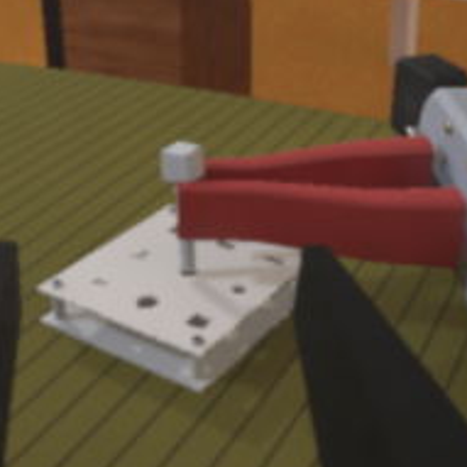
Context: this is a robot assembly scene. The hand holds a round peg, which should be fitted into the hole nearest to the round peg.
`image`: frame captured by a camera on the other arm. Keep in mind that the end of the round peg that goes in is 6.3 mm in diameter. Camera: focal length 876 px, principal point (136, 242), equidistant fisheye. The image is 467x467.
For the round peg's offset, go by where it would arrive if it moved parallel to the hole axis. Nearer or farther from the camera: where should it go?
farther
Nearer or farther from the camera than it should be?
nearer
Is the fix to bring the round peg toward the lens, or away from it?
Away from the lens, 3 mm.
